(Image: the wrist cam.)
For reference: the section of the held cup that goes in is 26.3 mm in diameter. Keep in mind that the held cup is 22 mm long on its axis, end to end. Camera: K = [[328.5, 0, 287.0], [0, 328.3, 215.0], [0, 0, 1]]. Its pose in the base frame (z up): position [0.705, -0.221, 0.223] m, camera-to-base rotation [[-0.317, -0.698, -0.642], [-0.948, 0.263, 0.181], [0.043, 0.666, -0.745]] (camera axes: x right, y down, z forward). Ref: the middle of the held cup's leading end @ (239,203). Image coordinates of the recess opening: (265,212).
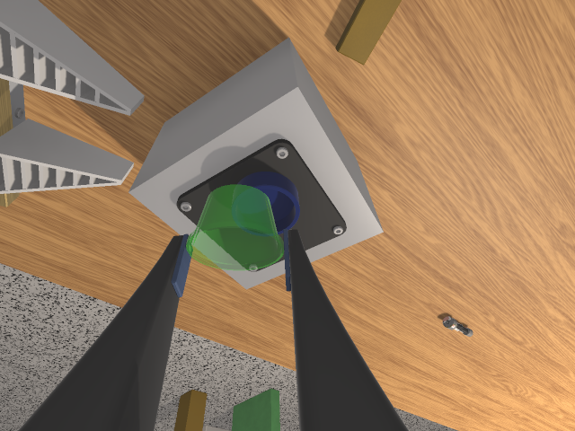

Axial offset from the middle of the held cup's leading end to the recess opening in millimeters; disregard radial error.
17.9 mm
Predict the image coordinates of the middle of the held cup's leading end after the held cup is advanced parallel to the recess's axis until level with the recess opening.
(241,179)
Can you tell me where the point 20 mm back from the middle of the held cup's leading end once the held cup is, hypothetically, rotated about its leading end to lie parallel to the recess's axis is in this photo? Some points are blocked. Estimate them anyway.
(235,237)
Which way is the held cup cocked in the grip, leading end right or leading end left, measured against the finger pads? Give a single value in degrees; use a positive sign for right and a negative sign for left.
1
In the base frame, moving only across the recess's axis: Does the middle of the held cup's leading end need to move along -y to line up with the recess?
Yes
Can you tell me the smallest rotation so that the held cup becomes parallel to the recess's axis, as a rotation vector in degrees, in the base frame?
[5, 14, 0]
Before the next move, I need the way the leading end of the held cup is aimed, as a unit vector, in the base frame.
[0.25, -0.09, -0.96]
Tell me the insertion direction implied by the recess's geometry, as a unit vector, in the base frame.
[0.00, 0.00, -1.00]
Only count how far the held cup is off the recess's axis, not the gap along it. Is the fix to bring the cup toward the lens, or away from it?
Away from the lens, 20.1 mm.
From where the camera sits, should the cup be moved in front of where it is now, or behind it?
behind
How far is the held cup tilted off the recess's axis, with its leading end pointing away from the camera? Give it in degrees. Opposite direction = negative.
-15
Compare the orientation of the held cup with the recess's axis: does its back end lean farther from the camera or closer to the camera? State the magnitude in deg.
Farther, 15°
